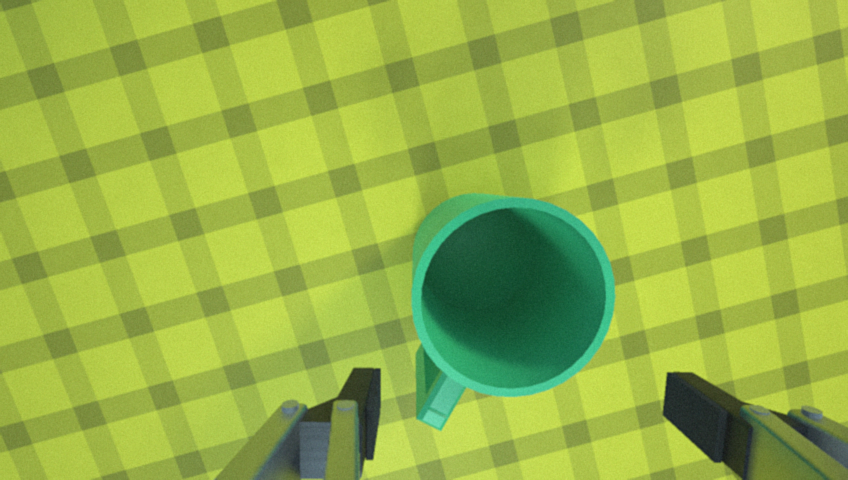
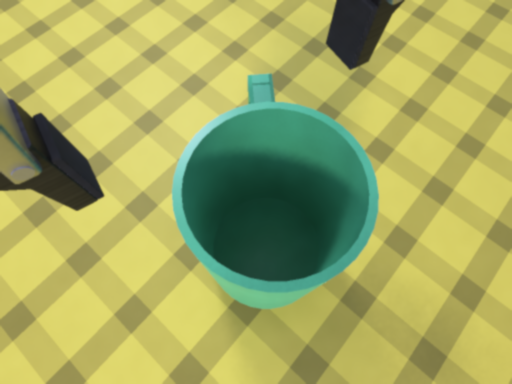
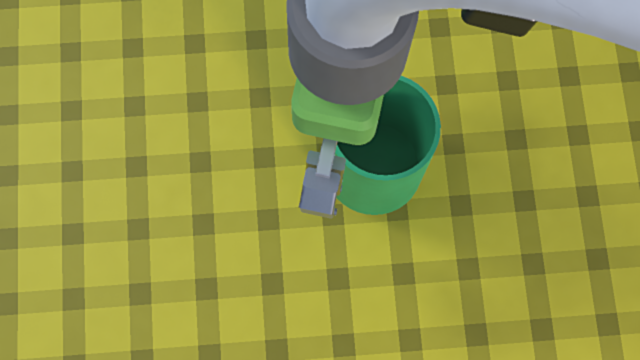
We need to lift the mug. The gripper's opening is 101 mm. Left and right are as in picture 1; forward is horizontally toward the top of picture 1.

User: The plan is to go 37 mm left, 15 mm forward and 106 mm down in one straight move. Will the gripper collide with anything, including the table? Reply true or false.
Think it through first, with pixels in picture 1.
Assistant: Path of the gripper's tip: (523, 391) to (417, 282)
Height above the table: 116 mm to 10 mm
After 57 mm, a finger hits the mug at (563, 308).
Answer: true
